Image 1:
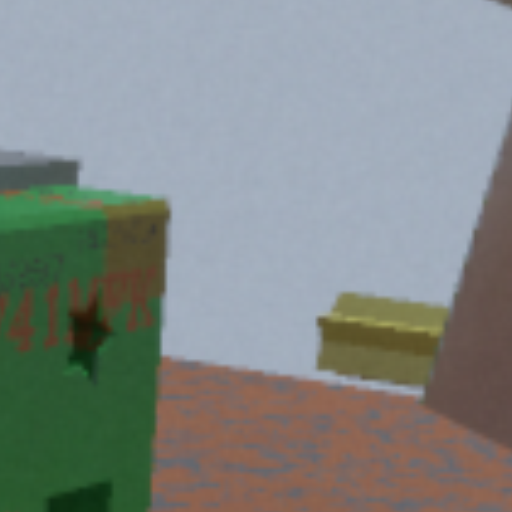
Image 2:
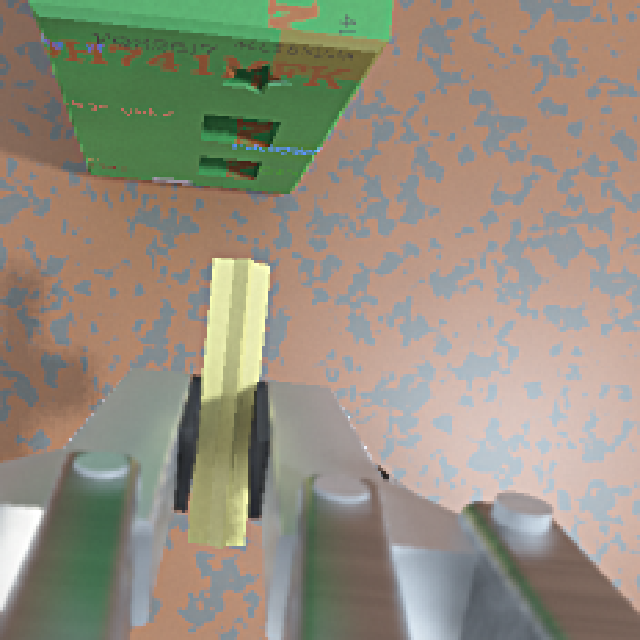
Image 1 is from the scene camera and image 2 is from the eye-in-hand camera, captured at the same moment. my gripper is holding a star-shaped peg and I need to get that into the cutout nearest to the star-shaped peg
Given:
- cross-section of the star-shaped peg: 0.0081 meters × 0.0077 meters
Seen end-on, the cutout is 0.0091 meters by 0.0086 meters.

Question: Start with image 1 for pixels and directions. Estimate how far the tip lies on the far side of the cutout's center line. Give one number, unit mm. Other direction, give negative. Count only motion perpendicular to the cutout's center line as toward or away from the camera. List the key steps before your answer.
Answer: Image 1: tip at (332,335), cutout at (90,338)
Image 2: tip at (239,263), cutout at (253,79)
Let g be the gap along the axis, d the offset away from image 1's camera, and s the offset downward in image 1
s ≈ -4.0 mm
In image 1 it looks 22.6 mm out along the axis: 0.86 g + 0.51 d = 22.6
In image 2 it looks 0.3 mm across the axis (right is positive): 0.97 d - 0.25 s = 0.3
Solving: g = 26.7 mm, d = -0.7 mm
Answer: -0.7
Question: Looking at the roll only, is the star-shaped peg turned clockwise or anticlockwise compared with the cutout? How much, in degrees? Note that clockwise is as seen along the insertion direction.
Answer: Anticlockwise, 5°
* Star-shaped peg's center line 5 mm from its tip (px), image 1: (380,343)
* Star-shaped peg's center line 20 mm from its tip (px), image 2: (225,408)
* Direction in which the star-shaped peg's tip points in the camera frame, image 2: [0.09, -1.00, -0.01]
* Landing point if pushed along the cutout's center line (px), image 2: (256,67)
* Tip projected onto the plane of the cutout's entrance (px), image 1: (92,298)
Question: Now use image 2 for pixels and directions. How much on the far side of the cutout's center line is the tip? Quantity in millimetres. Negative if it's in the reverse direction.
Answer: -4.0
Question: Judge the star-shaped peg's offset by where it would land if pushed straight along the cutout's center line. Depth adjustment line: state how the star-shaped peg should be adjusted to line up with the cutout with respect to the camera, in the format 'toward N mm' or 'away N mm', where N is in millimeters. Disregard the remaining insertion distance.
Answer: away 4.0 mm
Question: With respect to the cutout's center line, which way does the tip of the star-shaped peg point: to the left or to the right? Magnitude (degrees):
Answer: 0°
